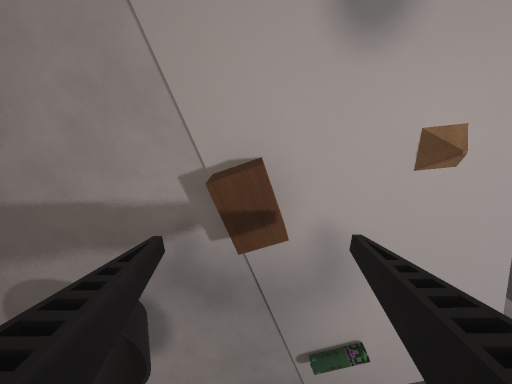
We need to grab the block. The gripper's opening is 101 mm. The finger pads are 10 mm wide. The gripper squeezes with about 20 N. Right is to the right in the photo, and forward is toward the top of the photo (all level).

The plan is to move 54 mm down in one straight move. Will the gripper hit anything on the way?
No

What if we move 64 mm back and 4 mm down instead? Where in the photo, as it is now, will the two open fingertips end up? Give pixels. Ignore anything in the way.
(182, 318) and (331, 317)

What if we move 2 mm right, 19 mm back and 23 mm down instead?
(185, 246) and (333, 245)

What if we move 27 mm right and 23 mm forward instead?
(210, 204) and (413, 202)

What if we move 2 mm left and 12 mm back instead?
(163, 262) and (343, 260)

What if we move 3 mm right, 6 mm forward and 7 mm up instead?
(161, 243) and (365, 241)

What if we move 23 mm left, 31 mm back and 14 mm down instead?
(145, 269) and (297, 268)

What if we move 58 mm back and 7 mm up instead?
(173, 329) and (338, 328)
